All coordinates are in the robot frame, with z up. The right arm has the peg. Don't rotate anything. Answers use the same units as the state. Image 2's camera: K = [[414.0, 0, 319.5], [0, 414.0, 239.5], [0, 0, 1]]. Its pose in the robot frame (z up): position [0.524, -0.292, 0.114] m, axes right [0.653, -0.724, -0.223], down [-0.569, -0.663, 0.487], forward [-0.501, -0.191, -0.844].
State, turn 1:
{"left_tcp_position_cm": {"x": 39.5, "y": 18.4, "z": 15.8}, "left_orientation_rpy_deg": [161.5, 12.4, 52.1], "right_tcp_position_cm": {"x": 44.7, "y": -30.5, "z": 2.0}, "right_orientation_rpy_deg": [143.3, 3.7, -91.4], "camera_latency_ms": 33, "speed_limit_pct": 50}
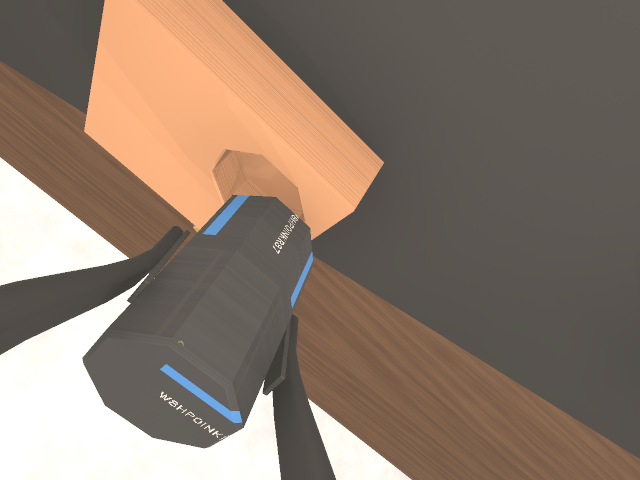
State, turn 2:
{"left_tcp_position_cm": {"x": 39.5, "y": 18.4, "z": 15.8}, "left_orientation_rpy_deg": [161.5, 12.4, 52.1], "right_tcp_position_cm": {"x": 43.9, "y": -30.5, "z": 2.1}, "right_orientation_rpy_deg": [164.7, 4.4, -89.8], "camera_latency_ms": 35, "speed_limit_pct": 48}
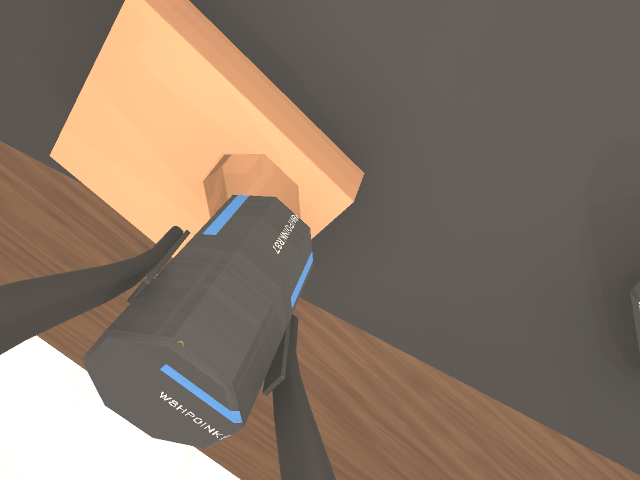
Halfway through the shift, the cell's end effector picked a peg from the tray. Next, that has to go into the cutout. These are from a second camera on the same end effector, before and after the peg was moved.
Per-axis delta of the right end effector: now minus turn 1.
{"x": -0.8, "y": 0.0, "z": 0.1}
